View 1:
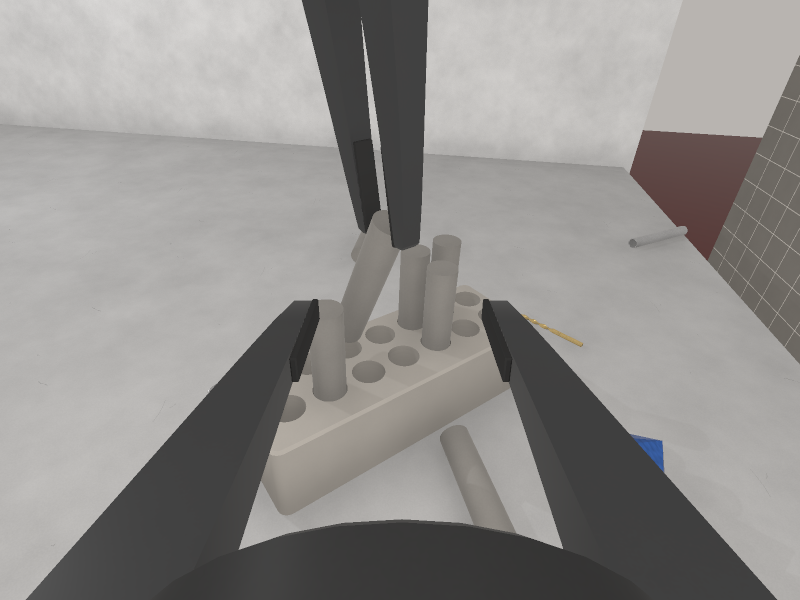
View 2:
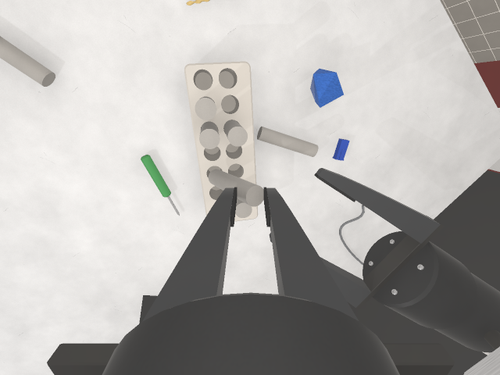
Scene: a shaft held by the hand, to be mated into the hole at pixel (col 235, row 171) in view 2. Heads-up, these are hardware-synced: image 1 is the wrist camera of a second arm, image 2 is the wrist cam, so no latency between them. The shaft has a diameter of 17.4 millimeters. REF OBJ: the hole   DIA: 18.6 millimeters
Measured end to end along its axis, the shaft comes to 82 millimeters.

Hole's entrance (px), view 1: (368, 371)
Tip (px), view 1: (347, 330)
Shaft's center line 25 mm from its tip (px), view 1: (358, 302)
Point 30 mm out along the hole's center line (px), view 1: (368, 328)
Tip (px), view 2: (215, 177)
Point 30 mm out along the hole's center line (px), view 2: (239, 180)
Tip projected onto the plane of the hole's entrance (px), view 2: (215, 173)
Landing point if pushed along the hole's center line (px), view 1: (347, 348)
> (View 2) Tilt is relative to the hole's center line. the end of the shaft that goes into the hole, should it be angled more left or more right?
right
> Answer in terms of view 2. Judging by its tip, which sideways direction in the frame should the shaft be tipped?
Right
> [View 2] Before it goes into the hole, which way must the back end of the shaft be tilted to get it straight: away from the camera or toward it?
The back end must be tilted 3.2° away from the camera.
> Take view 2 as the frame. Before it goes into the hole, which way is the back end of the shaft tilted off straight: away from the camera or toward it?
The back end is tilted 3.2° toward the camera.
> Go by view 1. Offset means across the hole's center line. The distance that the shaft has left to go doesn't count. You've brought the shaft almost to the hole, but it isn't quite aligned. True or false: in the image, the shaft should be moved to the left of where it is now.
False
